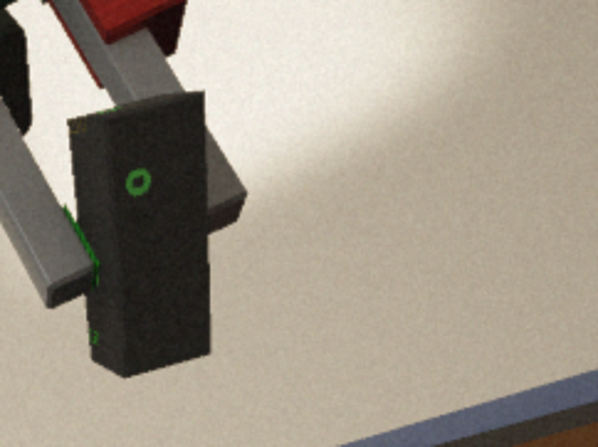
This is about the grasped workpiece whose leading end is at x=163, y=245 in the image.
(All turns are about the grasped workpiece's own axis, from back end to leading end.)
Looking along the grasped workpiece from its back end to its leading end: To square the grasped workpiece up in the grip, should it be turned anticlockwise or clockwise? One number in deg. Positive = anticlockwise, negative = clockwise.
-9.7
